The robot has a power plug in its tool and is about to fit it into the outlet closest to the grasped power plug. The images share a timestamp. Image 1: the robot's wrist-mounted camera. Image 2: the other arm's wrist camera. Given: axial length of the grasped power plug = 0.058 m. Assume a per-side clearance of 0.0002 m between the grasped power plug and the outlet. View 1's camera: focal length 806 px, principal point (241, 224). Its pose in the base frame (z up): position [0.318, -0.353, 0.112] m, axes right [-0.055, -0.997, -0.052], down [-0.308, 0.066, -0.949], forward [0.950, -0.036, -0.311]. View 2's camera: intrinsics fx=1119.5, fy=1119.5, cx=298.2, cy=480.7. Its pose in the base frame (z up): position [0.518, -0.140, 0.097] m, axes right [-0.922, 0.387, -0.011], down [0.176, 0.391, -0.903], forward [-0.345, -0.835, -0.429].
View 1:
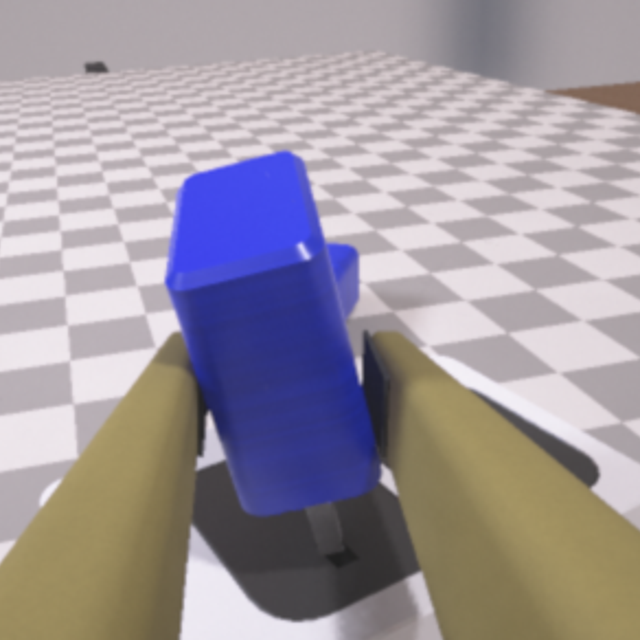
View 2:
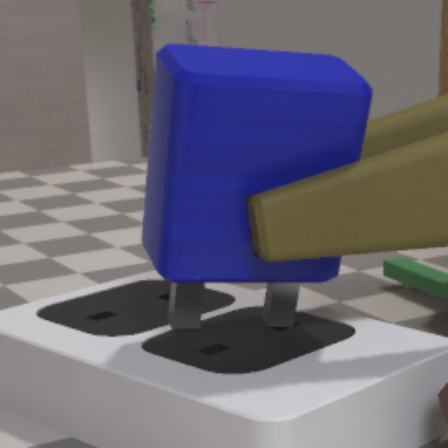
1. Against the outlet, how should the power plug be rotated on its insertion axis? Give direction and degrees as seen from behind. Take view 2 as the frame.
Anticlockwise 28.2°

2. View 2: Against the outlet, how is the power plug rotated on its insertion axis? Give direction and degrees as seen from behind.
Clockwise 28.2°

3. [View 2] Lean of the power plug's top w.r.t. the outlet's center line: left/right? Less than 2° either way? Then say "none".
Right

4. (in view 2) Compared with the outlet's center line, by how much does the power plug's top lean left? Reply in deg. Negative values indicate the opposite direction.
-8.9

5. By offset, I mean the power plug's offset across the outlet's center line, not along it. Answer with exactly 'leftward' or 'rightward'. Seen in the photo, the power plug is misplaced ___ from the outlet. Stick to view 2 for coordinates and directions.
leftward

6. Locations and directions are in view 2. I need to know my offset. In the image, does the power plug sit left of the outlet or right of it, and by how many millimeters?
Left of it, 4 mm

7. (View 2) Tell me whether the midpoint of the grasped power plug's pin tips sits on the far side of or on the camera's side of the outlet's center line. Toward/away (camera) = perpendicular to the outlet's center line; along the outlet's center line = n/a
Far side

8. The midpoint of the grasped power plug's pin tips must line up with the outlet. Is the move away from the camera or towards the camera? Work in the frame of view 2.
Towards

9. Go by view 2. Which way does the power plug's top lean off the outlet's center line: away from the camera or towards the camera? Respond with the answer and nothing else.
Towards
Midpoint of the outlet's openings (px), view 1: (300, 514)
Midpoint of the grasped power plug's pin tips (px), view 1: (323, 493)
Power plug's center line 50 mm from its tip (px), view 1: (251, 247)
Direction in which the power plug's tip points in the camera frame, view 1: [0.26, 0.88, 0.39]
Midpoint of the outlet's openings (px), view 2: (249, 337)
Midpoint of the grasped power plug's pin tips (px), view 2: (231, 325)
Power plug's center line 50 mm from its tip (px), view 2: (261, 102)
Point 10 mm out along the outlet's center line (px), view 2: (248, 293)
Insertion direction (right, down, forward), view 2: [0.01, 0.90, 0.43]
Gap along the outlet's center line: 2 mm
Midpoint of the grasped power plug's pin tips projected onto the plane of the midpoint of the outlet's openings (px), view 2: (231, 333)
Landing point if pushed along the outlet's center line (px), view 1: (323, 502)

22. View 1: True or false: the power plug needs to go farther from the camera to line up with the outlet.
False

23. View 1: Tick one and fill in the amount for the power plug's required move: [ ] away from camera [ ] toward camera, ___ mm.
Toward camera, 3 mm

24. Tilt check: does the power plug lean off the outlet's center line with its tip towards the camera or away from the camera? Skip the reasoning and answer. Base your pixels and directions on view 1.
Away

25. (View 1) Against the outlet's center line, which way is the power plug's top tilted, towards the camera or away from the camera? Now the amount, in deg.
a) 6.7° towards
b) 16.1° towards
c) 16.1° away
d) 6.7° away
a

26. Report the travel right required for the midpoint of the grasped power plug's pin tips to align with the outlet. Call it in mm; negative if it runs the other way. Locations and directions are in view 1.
-4
